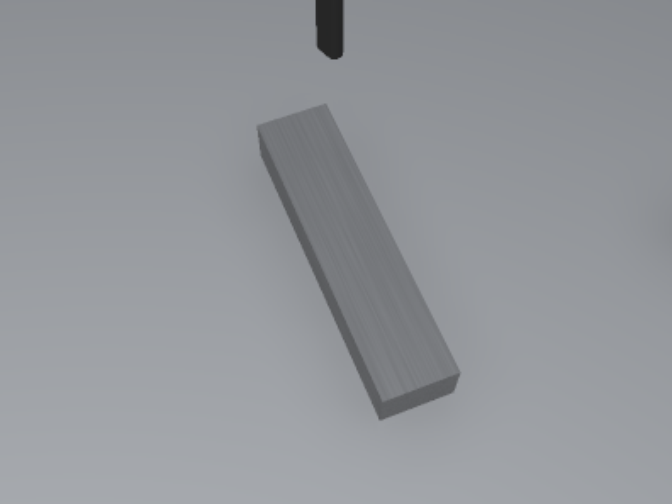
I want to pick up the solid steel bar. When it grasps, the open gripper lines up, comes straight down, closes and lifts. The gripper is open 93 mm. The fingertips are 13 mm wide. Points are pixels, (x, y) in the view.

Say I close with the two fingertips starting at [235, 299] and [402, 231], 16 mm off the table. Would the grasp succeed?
Yes
